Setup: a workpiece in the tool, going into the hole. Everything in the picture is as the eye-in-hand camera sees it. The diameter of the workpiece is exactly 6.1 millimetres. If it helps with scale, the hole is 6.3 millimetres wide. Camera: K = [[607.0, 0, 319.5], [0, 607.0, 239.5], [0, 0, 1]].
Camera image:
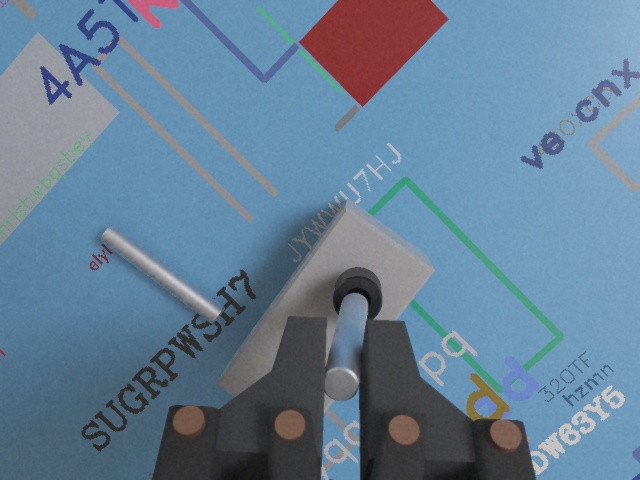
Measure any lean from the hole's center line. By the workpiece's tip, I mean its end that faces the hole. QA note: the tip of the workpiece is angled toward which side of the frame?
Right

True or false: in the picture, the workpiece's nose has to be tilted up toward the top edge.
False

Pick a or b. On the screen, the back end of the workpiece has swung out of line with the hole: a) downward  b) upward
a
